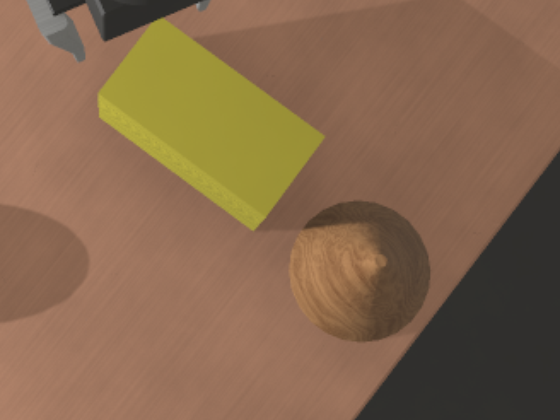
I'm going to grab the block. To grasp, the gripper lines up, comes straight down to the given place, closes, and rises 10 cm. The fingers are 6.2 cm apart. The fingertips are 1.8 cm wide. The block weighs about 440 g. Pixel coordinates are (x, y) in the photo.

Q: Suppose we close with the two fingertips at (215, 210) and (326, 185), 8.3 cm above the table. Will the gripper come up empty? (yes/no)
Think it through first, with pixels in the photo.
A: Way in: clear.
Between the pads: nothing. They close 0.6 cm short of it.
Answer: yes
